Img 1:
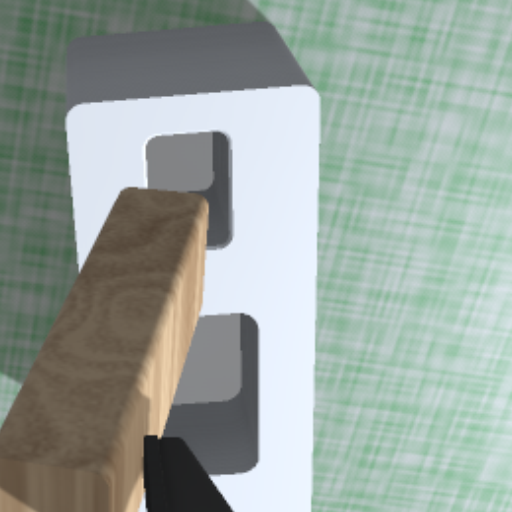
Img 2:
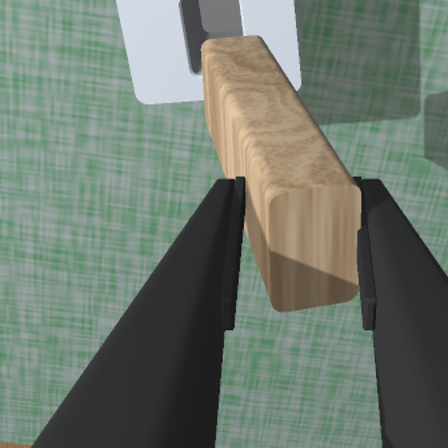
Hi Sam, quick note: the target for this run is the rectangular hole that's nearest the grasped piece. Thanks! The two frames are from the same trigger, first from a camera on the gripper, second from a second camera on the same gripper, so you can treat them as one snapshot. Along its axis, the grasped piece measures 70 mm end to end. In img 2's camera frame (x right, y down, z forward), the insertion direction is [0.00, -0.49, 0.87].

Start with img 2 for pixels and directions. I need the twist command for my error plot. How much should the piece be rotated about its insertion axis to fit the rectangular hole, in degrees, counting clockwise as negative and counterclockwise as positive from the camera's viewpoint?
5°
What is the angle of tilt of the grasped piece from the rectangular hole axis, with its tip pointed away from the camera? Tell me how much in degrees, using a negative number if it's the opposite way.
7
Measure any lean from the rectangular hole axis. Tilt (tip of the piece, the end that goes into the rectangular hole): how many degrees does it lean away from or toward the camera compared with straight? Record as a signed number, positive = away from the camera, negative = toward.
7°
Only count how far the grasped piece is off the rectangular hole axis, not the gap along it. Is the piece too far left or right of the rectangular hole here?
right
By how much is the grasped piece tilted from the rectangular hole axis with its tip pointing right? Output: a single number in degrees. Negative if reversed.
-13
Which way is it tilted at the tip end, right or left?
left
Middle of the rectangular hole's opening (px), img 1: (188, 193)
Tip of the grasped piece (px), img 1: (160, 252)
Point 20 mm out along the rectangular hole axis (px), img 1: (199, 237)
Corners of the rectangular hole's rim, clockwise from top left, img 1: (145, 137), (228, 130), (230, 245), (151, 251)
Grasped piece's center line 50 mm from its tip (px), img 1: (87, 436)
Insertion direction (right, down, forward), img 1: [0.00, -0.49, 0.87]
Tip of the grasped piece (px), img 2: (234, 82)
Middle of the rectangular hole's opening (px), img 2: (214, 36)
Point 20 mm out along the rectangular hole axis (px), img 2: (207, 70)
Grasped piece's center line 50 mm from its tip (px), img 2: (285, 188)
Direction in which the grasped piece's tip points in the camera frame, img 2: [-0.25, -0.41, 0.88]
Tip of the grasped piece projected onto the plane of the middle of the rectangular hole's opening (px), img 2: (241, 36)
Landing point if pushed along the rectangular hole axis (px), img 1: (151, 192)
